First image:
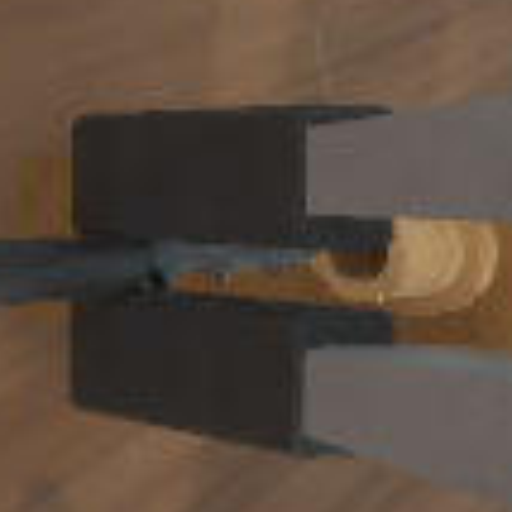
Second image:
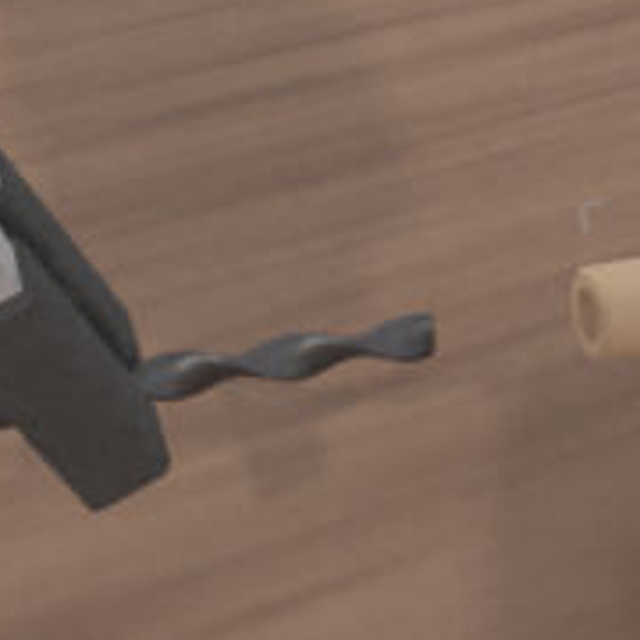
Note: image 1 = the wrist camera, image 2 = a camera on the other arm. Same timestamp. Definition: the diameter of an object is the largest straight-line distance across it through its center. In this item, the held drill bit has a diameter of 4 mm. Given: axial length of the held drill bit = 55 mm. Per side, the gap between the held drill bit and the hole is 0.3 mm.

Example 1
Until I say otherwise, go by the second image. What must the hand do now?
It's lined up and straight, so slide it straight in.
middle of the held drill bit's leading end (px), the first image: (296, 252)
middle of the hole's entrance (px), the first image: (358, 254)
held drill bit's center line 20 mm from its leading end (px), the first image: (189, 259)
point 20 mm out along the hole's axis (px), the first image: (266, 262)
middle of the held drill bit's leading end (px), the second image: (432, 335)
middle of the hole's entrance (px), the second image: (587, 314)
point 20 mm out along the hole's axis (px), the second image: (363, 350)
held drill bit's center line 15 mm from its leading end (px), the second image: (258, 362)
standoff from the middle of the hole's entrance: 13.8 mm
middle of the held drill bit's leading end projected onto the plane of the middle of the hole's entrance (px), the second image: (584, 310)
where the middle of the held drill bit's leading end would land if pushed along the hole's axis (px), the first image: (357, 248)
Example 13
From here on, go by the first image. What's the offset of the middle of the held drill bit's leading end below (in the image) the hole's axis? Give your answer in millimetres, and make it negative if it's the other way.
-0.6
